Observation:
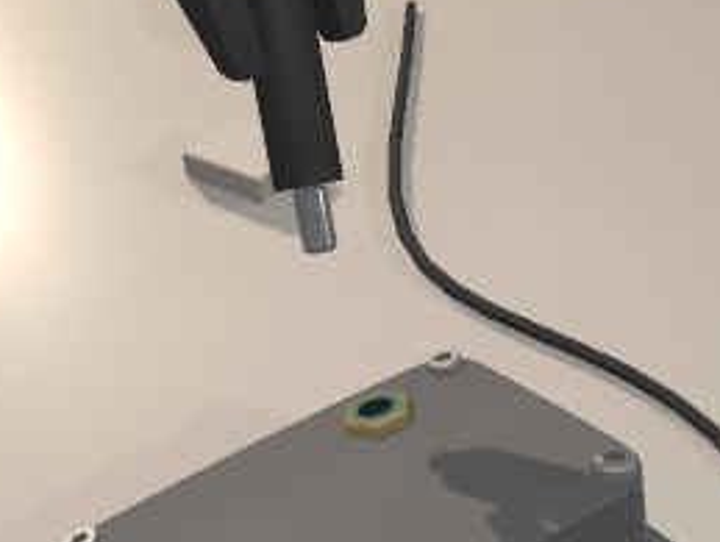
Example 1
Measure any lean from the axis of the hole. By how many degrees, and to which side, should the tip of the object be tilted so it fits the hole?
6° to the right

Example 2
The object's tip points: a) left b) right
a

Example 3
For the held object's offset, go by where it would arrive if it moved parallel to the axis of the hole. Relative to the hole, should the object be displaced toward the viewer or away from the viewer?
Toward the viewer

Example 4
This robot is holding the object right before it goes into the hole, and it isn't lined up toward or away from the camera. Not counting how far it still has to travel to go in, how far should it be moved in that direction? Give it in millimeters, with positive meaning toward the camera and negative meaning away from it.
+2.7 mm

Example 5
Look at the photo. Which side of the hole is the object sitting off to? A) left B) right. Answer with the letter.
A

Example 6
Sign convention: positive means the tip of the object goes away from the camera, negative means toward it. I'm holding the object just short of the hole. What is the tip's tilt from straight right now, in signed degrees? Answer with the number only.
-14
